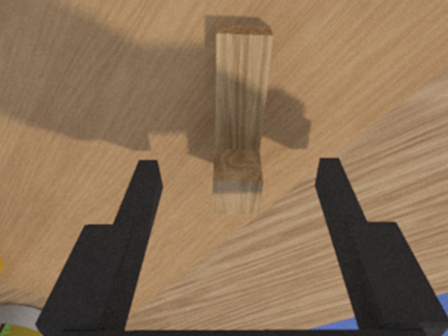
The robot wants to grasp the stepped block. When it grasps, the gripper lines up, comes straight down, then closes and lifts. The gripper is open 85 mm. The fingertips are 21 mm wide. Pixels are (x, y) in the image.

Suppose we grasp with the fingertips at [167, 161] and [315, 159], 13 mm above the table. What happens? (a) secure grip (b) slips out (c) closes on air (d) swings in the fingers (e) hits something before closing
a
